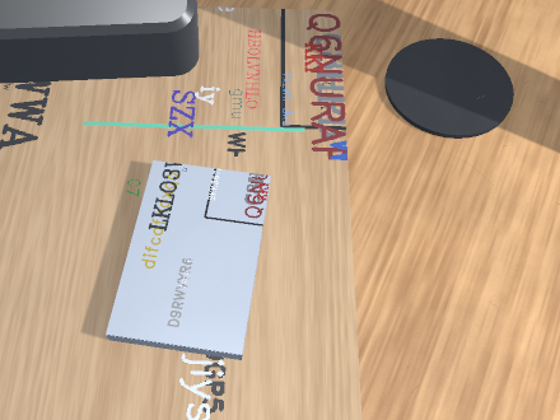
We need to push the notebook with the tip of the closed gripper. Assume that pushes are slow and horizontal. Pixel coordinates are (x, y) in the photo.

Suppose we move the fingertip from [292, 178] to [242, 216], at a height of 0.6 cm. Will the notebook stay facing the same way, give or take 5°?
No.
